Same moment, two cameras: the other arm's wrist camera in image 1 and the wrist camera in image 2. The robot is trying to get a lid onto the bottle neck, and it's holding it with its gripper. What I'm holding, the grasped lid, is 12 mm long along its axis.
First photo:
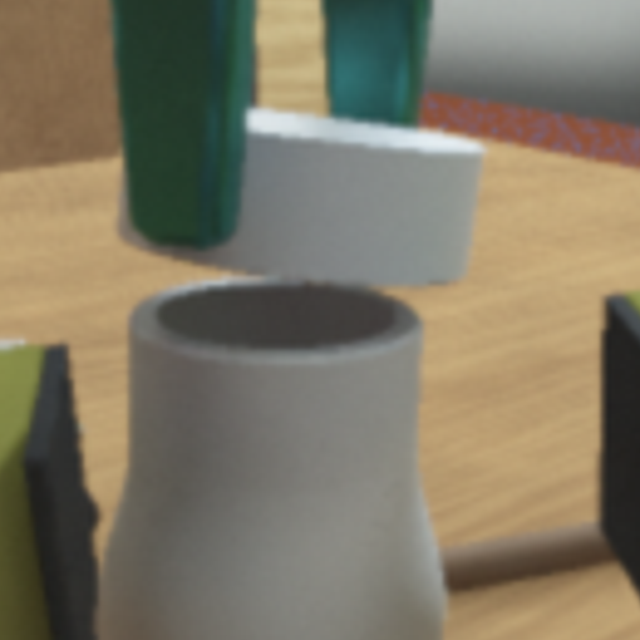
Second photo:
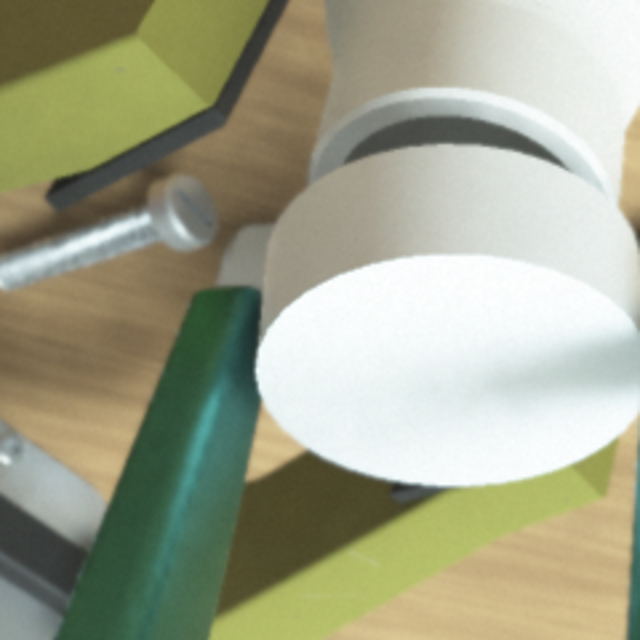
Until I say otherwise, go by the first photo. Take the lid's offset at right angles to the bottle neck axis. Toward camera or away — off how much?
0.7 mm toward the camera.
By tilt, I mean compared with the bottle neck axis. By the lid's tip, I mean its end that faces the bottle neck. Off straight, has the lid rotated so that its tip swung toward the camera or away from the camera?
Toward the camera
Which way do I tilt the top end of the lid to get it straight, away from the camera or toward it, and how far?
Toward the camera, 5 degrees
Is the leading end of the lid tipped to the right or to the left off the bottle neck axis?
left
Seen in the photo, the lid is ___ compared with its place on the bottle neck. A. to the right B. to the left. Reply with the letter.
A
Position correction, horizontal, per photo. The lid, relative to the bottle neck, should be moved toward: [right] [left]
Left
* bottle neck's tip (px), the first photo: (275, 313)
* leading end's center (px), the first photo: (291, 251)
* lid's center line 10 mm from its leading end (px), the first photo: (304, 146)
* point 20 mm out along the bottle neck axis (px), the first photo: (279, 105)
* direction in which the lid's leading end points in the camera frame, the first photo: [-0.12, 0.97, 0.20]
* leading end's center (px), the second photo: (456, 275)
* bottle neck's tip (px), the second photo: (462, 213)
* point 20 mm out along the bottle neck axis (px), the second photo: (434, 384)
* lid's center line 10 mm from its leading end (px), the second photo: (457, 364)
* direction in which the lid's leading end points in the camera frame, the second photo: [-0.08, -0.83, 0.55]
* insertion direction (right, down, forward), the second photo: [0.04, -0.81, 0.58]
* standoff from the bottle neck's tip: 6.3 mm
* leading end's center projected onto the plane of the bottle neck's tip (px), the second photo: (464, 225)
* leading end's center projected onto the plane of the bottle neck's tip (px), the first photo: (290, 315)
